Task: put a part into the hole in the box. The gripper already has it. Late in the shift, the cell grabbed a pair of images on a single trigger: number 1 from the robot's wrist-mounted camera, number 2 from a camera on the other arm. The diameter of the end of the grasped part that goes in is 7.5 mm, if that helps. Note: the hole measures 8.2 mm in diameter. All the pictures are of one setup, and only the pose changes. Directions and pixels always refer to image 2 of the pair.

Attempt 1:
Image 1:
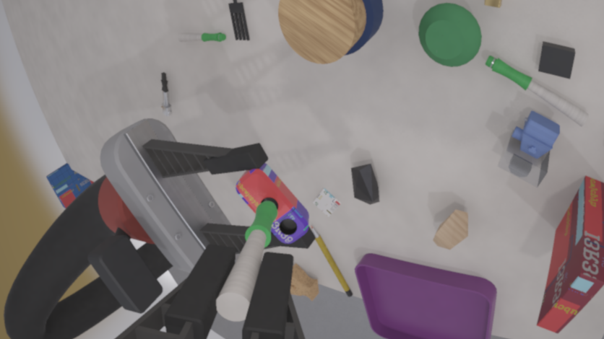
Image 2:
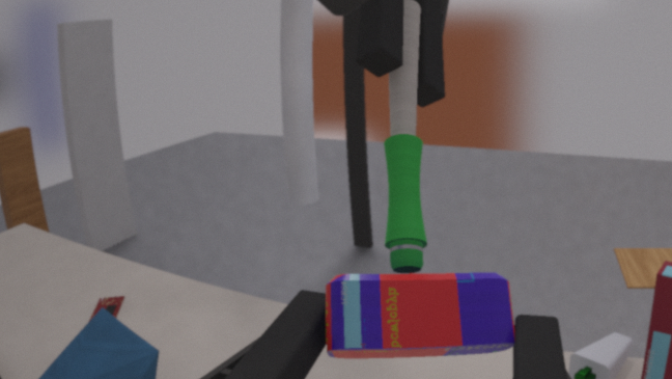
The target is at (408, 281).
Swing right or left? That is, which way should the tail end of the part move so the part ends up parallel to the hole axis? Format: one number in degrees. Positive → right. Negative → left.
0
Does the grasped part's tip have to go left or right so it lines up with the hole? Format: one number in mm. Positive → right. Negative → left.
0
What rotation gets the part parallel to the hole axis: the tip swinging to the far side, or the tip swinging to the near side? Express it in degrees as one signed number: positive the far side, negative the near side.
0
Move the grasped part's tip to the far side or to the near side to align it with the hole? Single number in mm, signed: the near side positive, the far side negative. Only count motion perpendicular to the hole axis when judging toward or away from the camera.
0
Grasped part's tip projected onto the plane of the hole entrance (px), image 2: (407, 281)
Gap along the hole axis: 3 mm

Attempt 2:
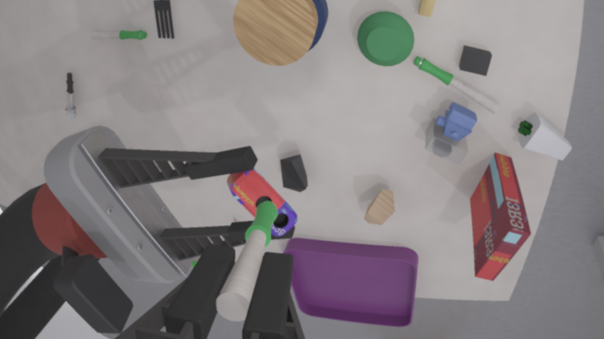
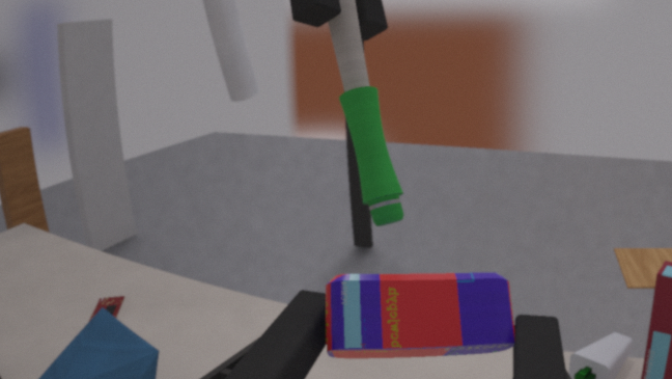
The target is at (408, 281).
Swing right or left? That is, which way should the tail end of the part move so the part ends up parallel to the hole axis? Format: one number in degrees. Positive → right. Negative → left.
14
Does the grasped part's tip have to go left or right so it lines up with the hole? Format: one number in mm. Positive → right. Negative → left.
4
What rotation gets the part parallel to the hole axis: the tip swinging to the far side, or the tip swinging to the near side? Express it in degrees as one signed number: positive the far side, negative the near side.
-17
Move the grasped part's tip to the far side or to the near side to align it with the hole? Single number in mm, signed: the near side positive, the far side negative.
1
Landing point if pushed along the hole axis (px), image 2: (391, 283)
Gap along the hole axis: 15 mm

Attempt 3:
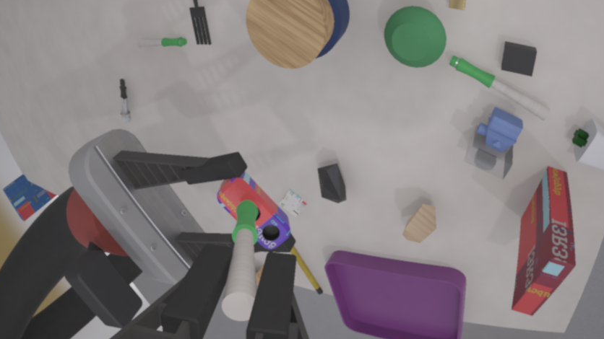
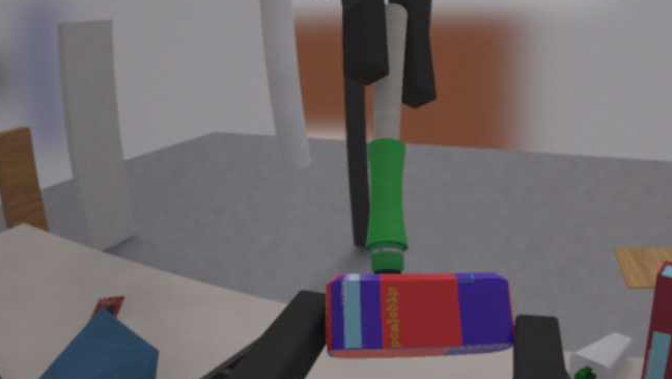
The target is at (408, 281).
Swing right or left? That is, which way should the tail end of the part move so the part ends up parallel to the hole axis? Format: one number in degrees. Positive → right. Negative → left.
0
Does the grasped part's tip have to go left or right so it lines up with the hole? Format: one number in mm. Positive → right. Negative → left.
5
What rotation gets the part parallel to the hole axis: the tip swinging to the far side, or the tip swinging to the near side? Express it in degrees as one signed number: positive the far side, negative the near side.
1
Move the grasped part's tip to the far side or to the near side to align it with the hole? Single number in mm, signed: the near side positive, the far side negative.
1
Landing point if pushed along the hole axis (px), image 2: (388, 283)
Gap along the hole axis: 3 mm

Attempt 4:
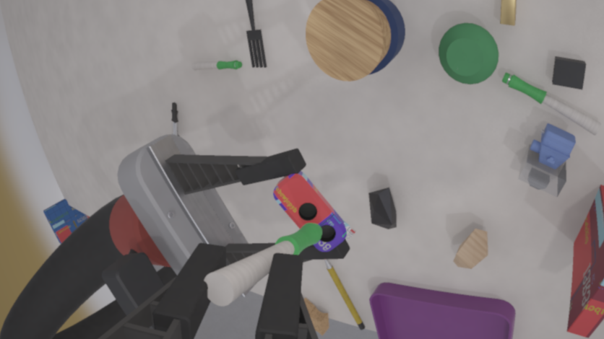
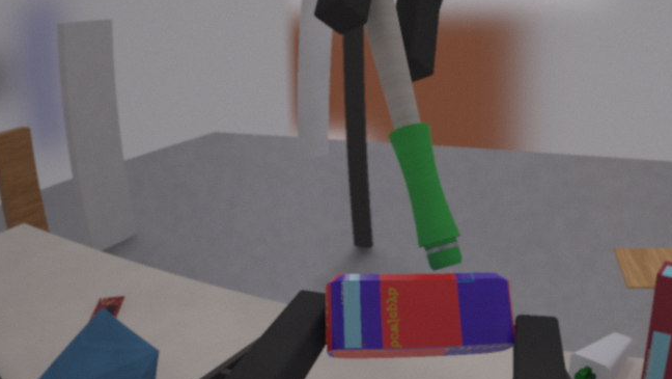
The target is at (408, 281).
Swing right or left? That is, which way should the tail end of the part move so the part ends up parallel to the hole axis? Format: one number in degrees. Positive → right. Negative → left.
13
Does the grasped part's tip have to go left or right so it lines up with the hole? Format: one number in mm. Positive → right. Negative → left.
-9
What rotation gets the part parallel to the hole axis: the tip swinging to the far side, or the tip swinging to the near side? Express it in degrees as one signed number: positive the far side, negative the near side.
-15
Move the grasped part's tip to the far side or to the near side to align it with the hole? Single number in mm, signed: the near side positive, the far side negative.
-2
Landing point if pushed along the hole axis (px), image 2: (448, 278)
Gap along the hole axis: 3 mm

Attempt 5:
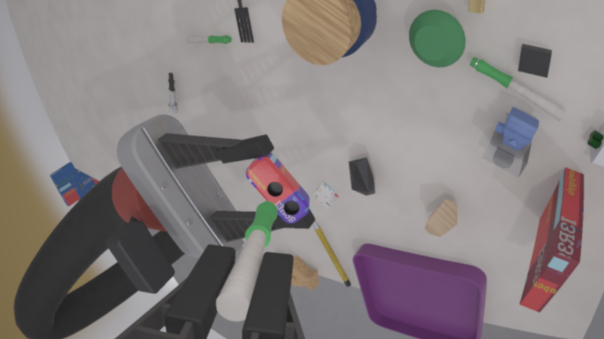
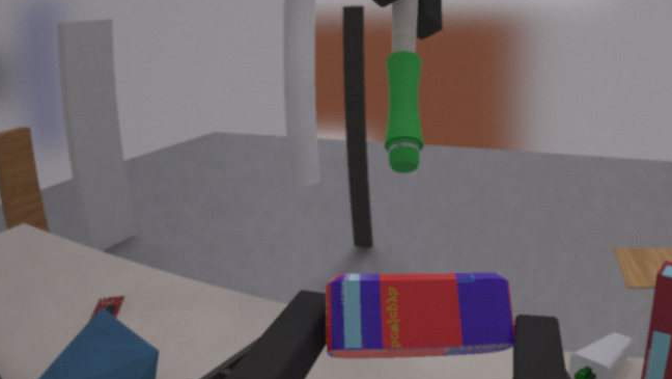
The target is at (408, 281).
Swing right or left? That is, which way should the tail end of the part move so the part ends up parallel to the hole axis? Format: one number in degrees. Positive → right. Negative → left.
0
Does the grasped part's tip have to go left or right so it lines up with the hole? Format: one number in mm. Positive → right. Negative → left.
0
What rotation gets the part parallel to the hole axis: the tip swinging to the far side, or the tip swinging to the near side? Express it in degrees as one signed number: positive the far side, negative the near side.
0
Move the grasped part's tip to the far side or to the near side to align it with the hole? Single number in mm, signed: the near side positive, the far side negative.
0
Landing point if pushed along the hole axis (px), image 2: (408, 281)
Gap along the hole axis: 29 mm

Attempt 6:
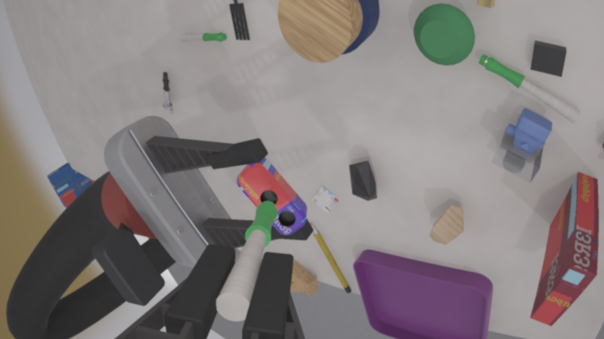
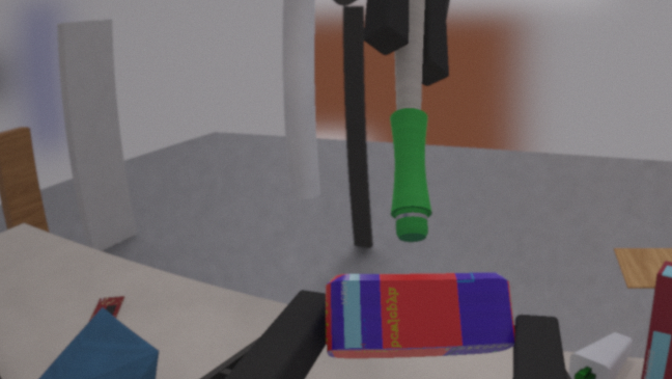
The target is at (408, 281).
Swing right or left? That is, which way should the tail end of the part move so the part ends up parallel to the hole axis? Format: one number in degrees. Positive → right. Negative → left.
0
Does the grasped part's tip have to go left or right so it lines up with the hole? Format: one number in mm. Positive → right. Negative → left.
-1
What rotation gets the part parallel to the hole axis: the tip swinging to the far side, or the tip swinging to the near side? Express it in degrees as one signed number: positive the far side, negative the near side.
0
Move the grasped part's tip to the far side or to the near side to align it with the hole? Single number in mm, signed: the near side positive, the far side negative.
0
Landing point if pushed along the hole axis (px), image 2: (414, 282)
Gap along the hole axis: 11 mm
